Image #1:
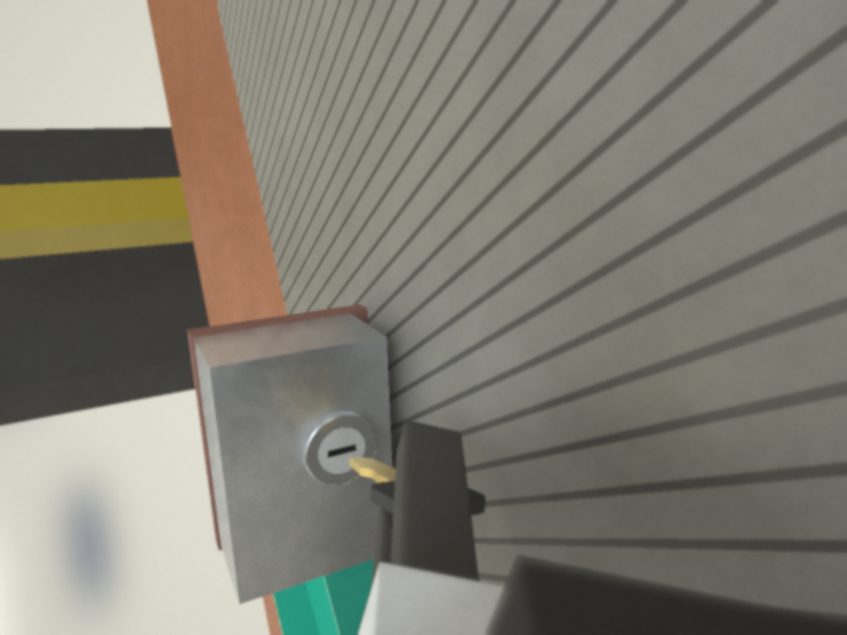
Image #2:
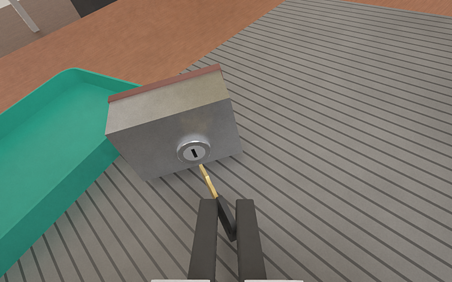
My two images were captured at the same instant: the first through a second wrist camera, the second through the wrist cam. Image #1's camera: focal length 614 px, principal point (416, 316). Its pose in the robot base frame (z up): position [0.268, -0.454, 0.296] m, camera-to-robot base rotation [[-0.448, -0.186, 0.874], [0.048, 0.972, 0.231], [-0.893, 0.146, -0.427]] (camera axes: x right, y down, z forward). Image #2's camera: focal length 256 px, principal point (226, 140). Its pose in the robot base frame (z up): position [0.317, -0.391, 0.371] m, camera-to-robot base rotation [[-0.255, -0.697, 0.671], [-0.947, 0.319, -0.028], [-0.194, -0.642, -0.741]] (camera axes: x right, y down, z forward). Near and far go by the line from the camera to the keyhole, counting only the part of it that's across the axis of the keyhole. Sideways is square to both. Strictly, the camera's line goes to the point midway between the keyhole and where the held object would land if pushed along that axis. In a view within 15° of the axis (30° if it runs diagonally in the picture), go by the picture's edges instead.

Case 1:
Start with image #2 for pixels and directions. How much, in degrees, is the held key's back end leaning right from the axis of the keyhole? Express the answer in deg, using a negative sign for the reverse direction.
+13
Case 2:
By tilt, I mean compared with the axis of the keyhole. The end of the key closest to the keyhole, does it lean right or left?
It leans left.
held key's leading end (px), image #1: (353, 461)
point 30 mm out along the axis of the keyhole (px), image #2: (200, 191)
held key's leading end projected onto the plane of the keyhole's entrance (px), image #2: (197, 151)
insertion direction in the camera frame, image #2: [-0.21, -0.71, 0.67]
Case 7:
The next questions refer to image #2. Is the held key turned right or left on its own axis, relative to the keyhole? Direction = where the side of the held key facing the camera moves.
right
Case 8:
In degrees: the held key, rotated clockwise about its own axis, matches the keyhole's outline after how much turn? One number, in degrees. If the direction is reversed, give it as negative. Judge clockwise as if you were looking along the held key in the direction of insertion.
-12
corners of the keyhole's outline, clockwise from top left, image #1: (327, 450), (356, 443), (356, 450), (327, 458)
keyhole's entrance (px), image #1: (342, 450)
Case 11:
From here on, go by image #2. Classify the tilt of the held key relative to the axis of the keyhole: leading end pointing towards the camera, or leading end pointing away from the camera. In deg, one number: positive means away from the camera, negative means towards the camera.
-4
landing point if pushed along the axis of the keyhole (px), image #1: (338, 443)
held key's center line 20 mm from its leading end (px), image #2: (212, 191)
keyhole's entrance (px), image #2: (194, 153)
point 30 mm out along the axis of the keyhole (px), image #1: (382, 499)
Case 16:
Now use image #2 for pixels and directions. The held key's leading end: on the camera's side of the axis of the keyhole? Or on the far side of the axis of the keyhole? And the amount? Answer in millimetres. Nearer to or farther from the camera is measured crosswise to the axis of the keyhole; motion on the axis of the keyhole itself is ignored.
camera's side, 1 mm
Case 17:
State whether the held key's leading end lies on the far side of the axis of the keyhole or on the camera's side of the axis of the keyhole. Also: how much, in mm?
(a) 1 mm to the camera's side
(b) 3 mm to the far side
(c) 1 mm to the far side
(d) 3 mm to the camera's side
a
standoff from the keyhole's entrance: 12 mm
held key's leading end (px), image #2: (200, 165)
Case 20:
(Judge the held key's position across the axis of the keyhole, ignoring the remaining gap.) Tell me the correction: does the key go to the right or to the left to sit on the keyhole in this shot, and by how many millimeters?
To the left, 2 millimeters
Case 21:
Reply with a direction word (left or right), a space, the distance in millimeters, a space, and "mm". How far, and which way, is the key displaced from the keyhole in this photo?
right 2 mm
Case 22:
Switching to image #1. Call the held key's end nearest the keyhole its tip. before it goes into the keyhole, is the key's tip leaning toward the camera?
no
